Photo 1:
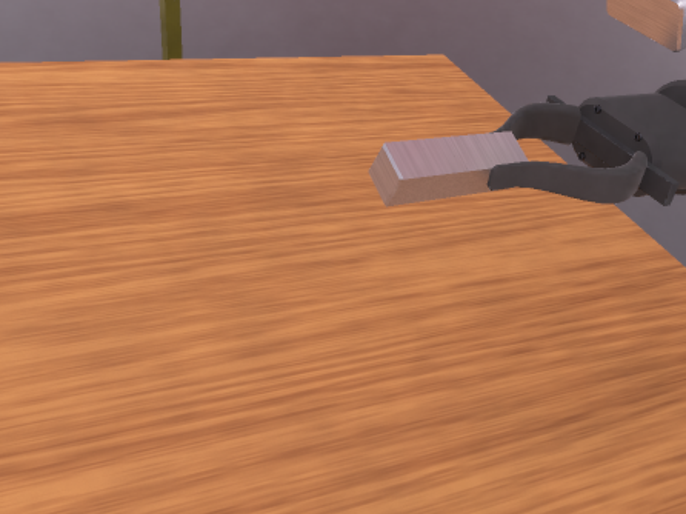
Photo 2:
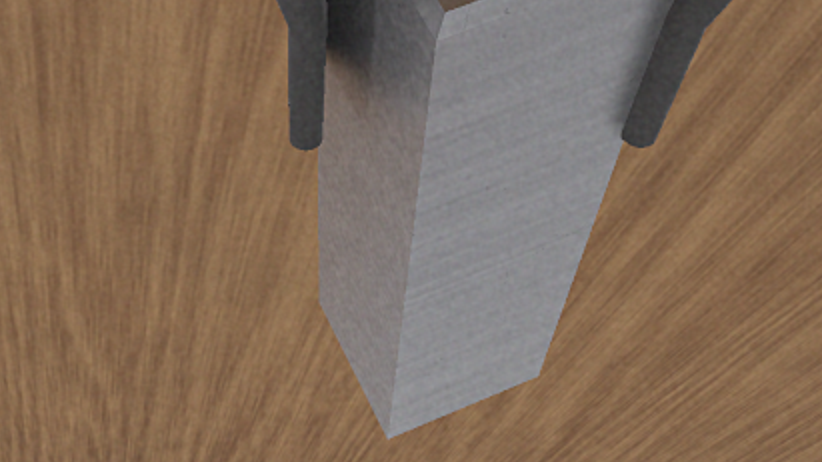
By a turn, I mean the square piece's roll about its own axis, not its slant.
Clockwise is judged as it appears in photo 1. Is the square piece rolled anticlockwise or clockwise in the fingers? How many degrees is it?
Clockwise, 23.1°
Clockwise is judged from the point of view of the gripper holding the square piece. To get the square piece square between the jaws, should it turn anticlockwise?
No
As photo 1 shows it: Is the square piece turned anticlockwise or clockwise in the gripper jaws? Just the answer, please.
Clockwise
